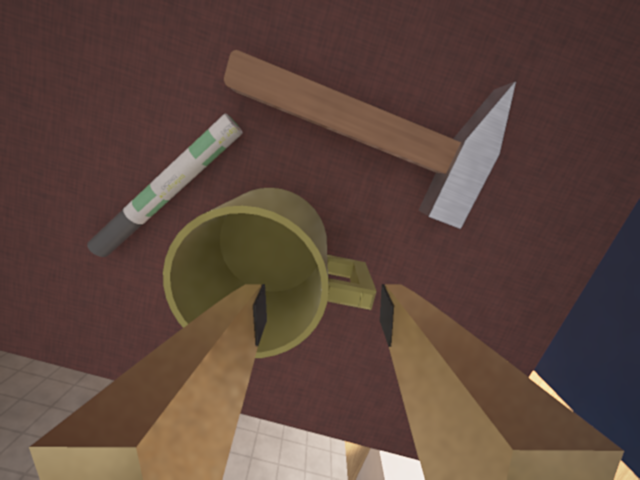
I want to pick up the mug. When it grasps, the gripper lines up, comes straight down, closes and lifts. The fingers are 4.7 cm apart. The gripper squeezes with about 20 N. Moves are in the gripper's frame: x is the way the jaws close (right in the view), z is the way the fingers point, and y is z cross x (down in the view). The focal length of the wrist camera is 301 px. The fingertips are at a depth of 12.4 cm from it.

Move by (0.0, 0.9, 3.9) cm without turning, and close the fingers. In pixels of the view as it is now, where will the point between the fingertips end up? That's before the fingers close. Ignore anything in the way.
(323, 283)

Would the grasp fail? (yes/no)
no

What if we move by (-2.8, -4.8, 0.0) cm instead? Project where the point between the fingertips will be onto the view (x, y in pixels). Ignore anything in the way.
(247, 185)

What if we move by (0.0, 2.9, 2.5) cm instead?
(323, 330)

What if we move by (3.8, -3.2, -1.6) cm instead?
(438, 236)

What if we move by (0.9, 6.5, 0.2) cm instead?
(341, 423)
